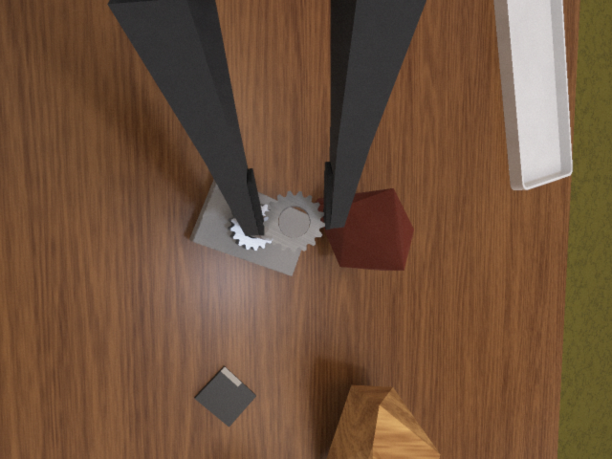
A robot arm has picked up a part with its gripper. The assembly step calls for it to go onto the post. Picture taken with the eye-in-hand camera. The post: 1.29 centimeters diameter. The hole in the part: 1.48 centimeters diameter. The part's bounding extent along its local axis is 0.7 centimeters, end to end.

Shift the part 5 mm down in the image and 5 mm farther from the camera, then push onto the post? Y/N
No. That move goes the wrong way. Swing the part's back end 27° farther from the camera, pivoting on its leading end. Shift the part 5 mm down in the image and 5 mm closer to the camera. Then slide it straight on.
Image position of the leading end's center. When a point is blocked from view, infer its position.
(294, 222)
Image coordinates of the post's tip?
(270, 228)
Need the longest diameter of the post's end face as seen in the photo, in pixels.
25
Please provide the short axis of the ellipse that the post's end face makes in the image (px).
23
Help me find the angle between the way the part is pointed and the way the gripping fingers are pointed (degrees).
35
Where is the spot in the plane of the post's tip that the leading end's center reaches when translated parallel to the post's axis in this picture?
(281, 220)
